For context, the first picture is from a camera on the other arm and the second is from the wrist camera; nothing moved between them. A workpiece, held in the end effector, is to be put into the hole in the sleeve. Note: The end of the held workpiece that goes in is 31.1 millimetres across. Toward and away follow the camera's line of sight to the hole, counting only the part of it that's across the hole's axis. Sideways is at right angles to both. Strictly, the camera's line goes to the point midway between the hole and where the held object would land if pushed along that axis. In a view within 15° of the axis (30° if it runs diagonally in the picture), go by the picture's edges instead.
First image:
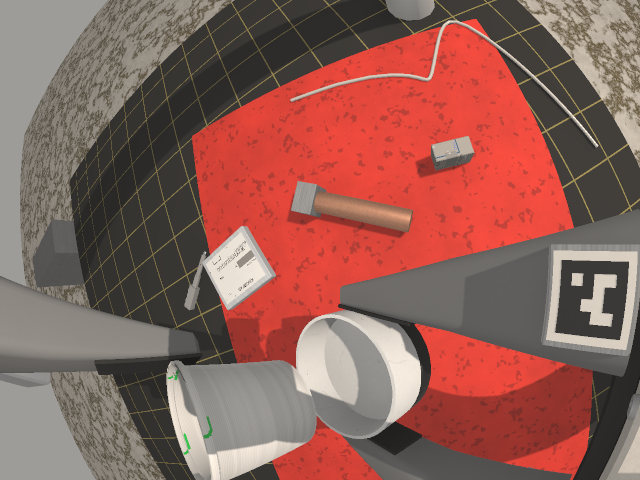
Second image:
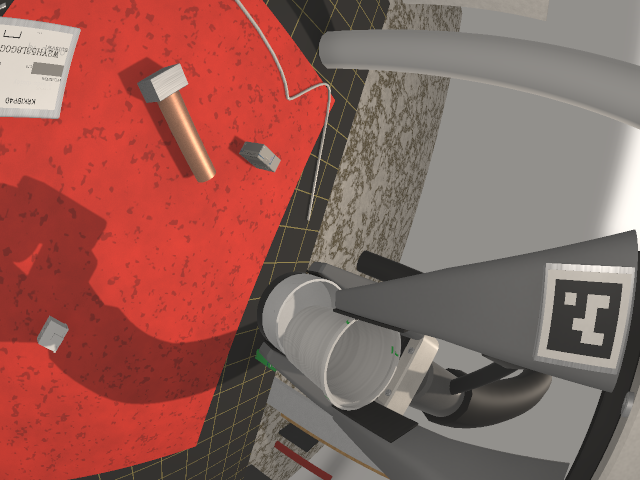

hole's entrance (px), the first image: (338, 379)
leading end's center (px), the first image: (287, 402)
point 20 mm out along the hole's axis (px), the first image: (292, 399)
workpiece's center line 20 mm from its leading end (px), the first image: (234, 417)
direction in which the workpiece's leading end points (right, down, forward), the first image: [0.76, 0.06, 0.65]
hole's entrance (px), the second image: (315, 322)
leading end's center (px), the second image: (312, 337)
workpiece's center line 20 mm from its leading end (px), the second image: (339, 350)
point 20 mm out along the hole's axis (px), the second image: (339, 334)
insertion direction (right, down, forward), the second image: [-0.58, -0.08, 0.81]
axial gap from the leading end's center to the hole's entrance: 15.1 mm
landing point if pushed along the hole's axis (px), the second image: (295, 327)
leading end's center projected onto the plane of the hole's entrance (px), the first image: (319, 389)
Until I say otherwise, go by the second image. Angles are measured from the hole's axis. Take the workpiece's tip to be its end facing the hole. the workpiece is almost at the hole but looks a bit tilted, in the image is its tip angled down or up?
its tip is angled down.
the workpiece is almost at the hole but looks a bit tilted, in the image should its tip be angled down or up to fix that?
its tip should be angled up.
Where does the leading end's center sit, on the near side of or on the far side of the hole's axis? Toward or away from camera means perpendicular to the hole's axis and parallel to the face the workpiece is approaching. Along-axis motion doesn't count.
near side
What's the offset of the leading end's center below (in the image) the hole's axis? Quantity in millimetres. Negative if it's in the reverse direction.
7.5
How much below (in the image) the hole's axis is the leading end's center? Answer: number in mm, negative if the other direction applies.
7.5
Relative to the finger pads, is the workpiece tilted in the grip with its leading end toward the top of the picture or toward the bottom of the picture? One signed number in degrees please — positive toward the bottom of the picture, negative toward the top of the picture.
0
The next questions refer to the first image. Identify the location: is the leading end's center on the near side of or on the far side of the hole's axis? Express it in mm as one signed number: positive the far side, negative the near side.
12.2
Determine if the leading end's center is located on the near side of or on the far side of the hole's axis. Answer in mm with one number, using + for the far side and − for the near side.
12.2
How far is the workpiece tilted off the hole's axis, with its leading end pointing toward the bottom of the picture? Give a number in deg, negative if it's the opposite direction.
4
